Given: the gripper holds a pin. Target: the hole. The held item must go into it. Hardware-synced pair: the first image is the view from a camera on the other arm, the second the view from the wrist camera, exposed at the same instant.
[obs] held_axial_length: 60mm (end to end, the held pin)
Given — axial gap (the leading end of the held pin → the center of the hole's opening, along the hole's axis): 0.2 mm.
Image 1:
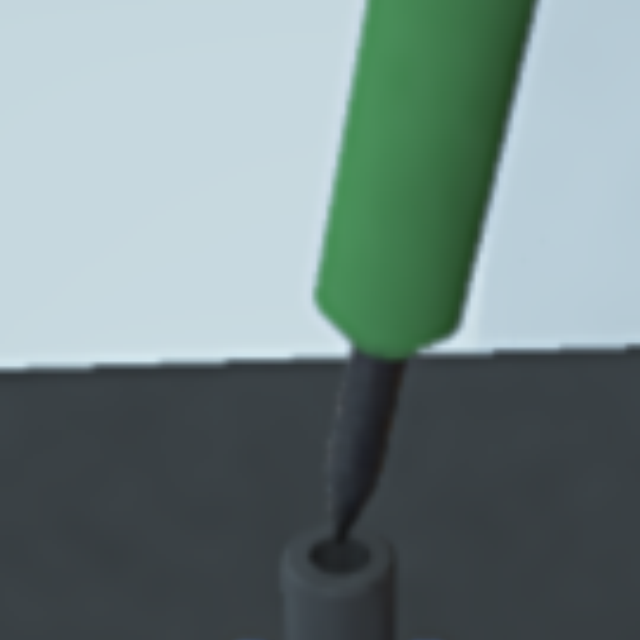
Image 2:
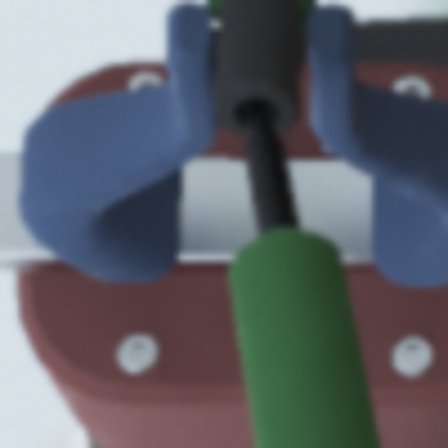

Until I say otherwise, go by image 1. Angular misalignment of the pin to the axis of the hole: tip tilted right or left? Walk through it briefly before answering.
Tip at [339, 541]
30 mm back along its center line: [419, 156]
If it were straight, that would be at [338, 153]
The difference has a component of 80.7 px right
At about 16.33 px/mm, that's 80.7 / 16.33 = 4.9 mm
Its tail end leans asin(4.9 / 30) = 9° that way, so its tip points left
Answer: left
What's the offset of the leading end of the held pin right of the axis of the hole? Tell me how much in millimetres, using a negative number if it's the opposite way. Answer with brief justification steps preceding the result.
Tip at [339, 541], hole at [339, 555]
Gap along the axis ≈ 0.2 mm
Pushed straight in, it lands at [339, 543]
Its miss has a component of 0.3 px left
Scale that way ≈ 14.17 px/mm
Offset = 0.3 / 14.17 = 0.0 mm
Answer: 0.0
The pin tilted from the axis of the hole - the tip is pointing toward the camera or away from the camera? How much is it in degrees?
toward, 1°
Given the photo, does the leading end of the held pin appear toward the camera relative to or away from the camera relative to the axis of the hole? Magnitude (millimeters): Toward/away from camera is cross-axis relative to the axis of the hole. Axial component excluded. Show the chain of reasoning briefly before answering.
Image 1: tip at [339, 541], hole at [339, 555]
Image 2: tip at [256, 105], hole at [257, 113]
Let g be the gap along the axis, d the offset away from image 1's camera, and s the offset to the right in image 1
s ≈ 0.0 mm
In image 1 it looks 1.0 mm out along the axis: 0.78 g + 0.63 d = 1.0
In image 2 it looks -0.7 mm out along the axis: 0.74 g - 0.68 d - 0.04 s = -0.7
Solving: g = 0.2 mm, d = 1.3 mm
Answer: away, 1.3 mm
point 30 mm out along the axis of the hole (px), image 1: [339, 165]
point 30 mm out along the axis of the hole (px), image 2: [245, 379]
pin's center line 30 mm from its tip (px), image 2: [304, 366]
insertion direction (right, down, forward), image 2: [-0.01, -0.84, 0.55]
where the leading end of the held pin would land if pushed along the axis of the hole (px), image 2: [256, 103]
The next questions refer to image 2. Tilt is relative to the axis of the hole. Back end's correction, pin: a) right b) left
b
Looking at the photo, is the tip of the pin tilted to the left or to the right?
To the left.
